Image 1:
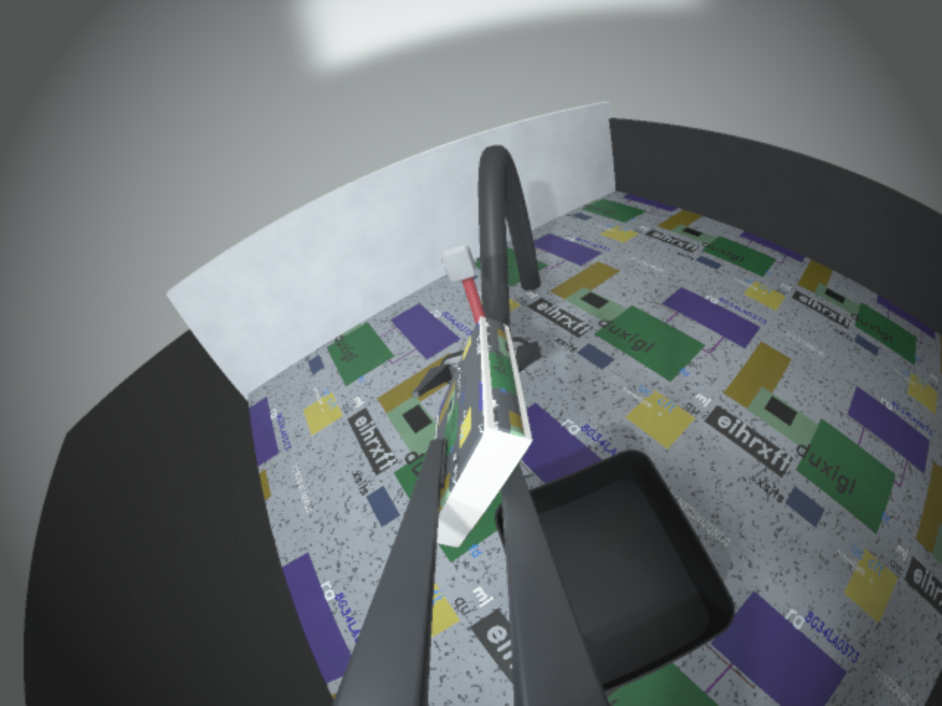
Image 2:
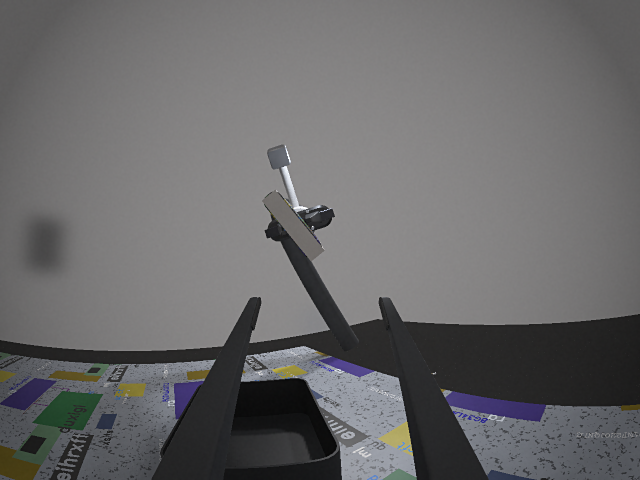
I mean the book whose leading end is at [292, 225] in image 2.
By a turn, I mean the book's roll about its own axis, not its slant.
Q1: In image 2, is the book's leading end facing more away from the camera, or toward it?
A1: toward
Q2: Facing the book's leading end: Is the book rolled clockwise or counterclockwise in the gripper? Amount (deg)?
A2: 21° counterclockwise
